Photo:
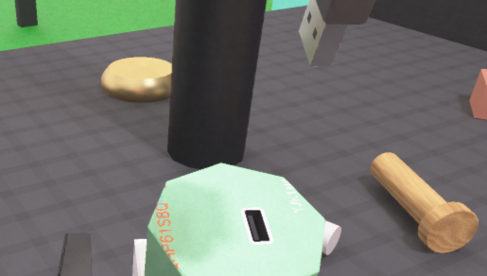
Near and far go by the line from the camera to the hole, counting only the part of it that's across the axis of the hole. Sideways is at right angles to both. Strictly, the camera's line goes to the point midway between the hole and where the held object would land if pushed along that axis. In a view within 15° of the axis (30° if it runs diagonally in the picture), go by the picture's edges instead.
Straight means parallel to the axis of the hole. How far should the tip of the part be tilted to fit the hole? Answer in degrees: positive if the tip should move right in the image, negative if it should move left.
+3.3°

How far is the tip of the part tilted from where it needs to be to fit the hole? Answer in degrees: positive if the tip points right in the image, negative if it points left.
-3.3°

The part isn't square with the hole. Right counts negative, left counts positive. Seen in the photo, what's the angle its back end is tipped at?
-3.3°

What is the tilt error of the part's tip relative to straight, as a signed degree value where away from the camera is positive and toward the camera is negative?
+6.1°

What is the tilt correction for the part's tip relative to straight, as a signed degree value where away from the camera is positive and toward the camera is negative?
-6.1°

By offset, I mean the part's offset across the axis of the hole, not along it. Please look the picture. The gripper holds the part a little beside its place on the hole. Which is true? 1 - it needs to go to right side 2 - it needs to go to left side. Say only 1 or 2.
2

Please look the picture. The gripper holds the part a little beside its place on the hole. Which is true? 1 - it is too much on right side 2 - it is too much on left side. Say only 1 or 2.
1

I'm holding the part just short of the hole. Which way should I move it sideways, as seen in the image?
Left.

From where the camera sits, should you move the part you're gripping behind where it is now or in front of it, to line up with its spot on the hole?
Behind

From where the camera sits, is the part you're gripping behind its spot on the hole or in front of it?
In front
